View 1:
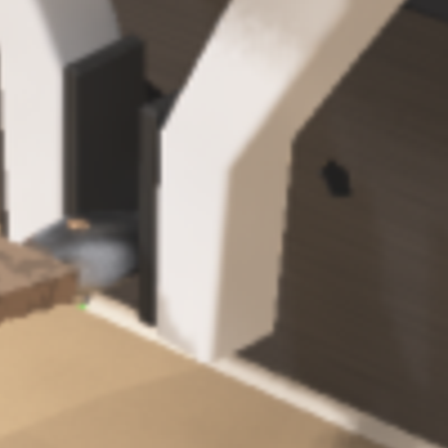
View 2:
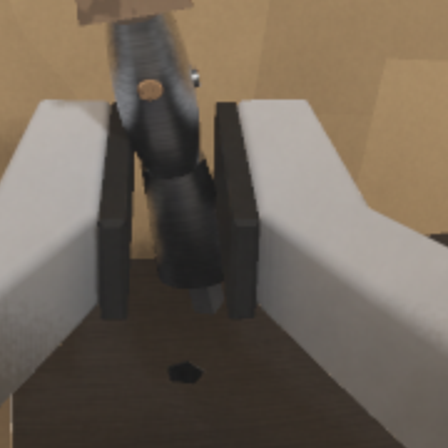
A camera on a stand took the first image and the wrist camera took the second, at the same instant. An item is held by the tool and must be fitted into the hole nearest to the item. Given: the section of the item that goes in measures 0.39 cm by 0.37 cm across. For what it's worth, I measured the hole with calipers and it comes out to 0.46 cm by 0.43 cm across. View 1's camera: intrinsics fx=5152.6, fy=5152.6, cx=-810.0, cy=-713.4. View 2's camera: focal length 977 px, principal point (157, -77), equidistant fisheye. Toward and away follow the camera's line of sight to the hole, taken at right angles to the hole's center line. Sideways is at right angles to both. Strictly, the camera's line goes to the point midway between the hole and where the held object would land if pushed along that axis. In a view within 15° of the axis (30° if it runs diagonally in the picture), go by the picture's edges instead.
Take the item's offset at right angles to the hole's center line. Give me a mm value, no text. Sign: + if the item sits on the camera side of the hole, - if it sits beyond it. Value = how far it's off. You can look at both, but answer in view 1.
-2

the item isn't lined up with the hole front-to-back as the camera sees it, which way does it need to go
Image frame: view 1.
forward, toward the camera

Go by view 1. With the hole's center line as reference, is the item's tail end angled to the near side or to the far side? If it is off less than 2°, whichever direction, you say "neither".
Near side

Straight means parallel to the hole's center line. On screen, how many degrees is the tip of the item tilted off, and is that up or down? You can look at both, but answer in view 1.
6°, down

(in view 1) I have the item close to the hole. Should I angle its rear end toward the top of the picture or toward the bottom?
Bottom

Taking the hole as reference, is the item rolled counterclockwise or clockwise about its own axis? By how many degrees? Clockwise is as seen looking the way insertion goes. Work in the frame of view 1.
6° clockwise
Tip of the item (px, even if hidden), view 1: (251, 205)
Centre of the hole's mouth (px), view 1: (336, 179)
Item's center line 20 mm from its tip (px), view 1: (157, 232)
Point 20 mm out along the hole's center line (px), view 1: (210, 246)
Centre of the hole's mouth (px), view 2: (185, 372)
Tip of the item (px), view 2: (207, 303)
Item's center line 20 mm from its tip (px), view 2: (180, 192)
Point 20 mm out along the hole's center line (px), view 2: (187, 238)
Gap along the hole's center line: 11 mm
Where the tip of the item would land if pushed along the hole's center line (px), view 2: (205, 372)
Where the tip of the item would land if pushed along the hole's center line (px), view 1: (318, 170)
